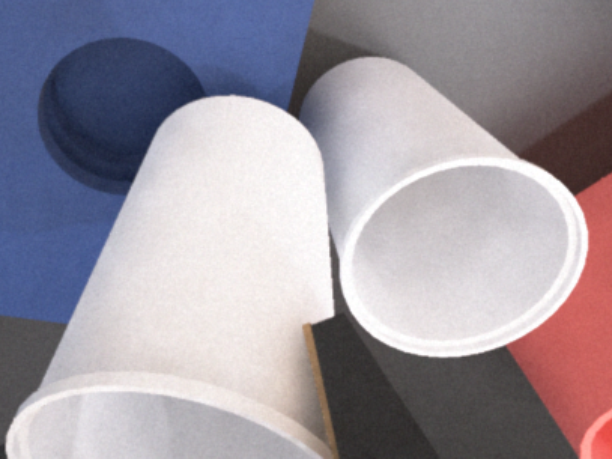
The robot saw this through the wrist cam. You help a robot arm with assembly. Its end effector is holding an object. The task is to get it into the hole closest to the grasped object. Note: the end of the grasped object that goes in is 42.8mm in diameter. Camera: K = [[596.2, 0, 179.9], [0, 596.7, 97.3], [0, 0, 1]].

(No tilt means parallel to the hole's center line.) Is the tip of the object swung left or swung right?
It's swung right.
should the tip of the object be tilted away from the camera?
yes
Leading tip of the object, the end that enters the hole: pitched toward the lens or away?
Toward the lens
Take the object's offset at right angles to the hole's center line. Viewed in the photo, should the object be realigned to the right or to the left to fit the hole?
Left
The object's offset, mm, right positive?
28.4 mm
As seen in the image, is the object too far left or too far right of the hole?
Too far right
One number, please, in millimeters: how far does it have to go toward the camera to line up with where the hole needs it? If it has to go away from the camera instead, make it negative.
+7.2 mm
